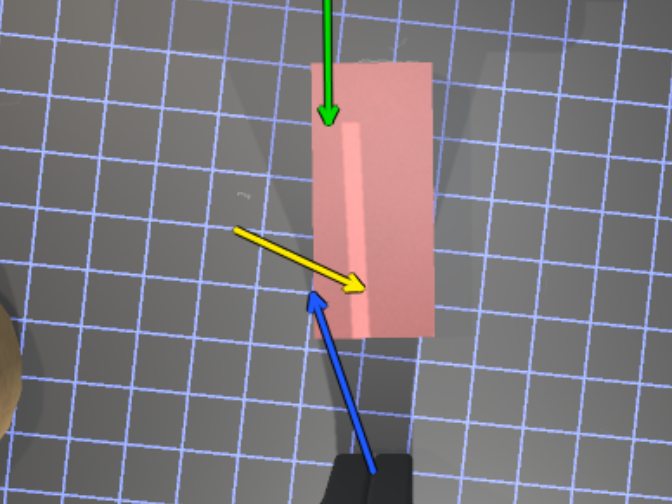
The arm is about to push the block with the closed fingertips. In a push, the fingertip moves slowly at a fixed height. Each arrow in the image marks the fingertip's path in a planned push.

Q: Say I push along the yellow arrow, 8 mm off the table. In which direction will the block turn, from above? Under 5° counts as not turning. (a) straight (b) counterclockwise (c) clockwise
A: b
